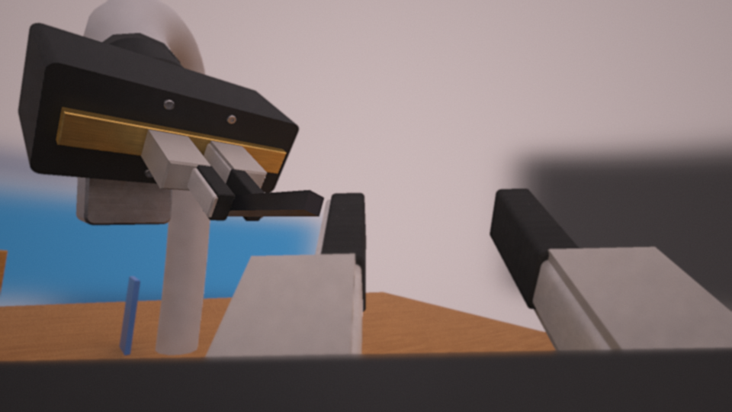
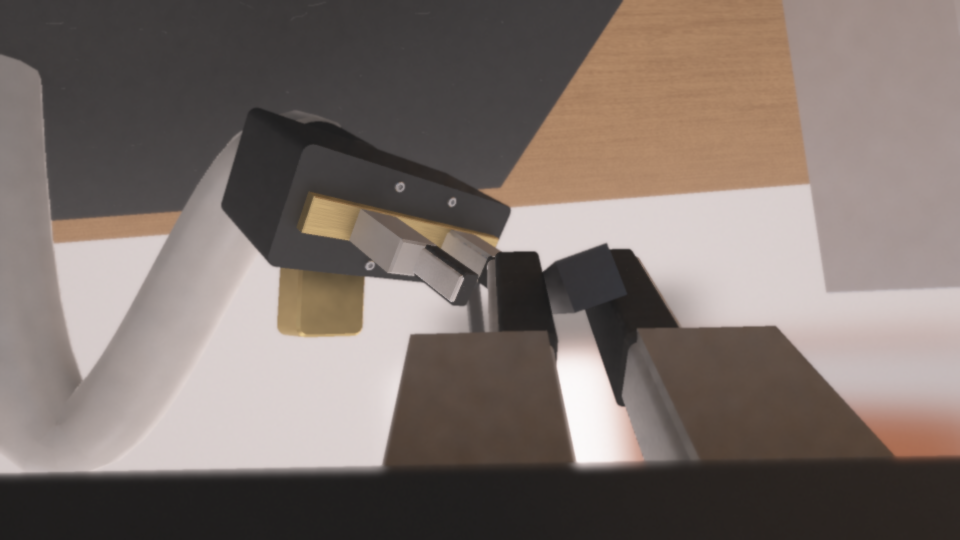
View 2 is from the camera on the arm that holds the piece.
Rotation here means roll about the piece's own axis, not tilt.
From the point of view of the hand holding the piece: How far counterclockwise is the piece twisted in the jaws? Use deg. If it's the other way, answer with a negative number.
18
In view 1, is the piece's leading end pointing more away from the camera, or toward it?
Toward
